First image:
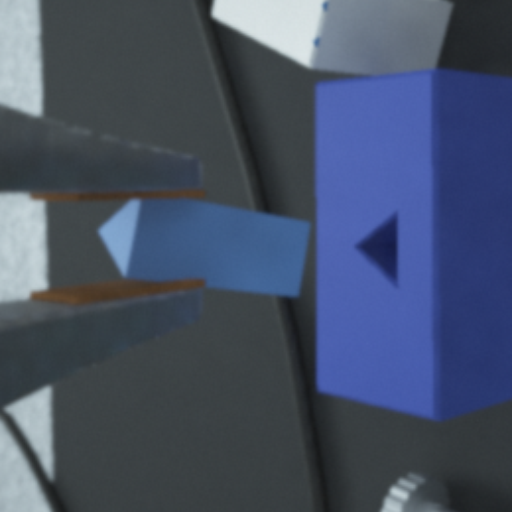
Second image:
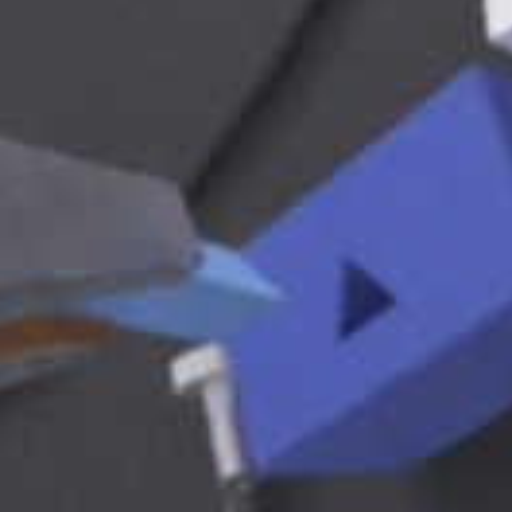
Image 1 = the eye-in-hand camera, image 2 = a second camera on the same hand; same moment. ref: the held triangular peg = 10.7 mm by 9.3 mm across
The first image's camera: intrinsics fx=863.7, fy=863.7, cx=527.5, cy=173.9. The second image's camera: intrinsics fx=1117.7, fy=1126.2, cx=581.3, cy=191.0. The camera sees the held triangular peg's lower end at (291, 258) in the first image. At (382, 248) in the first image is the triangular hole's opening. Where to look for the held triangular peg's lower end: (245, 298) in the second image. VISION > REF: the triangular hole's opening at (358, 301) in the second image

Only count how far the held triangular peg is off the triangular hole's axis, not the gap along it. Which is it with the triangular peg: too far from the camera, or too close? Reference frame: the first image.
Too close to the camera, 1.3 mm.
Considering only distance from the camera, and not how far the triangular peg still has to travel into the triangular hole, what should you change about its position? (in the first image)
Move it farther from the camera
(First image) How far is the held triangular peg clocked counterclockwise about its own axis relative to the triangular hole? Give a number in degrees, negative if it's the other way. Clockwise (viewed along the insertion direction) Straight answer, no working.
0
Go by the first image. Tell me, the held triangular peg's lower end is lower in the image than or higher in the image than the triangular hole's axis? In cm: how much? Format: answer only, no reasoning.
lower, 0.02 cm
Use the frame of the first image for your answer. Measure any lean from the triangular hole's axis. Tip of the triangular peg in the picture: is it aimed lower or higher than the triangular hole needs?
lower
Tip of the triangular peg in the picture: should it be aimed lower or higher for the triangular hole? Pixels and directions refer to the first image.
higher
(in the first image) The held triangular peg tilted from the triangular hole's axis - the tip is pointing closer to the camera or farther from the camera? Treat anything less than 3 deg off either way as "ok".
ok
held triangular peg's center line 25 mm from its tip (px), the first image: (124, 233)
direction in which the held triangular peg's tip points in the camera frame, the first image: [0.62, 0.20, 0.76]
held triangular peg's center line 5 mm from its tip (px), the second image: (215, 290)
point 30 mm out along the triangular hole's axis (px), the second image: (157, 278)
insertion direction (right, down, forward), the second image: [0.55, 0.16, 0.82]
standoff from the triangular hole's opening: 1.86 cm
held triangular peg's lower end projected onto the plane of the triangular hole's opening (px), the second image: (361, 310)
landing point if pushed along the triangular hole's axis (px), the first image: (388, 249)
